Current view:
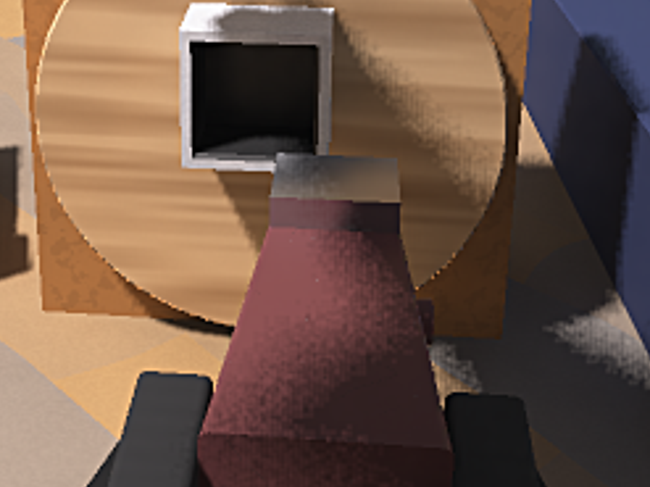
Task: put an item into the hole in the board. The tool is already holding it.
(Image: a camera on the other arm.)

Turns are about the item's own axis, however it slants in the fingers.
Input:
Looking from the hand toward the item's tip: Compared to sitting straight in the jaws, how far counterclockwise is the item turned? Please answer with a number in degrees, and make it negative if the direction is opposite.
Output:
0
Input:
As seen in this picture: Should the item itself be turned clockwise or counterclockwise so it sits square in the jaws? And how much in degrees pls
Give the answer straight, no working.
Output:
0°
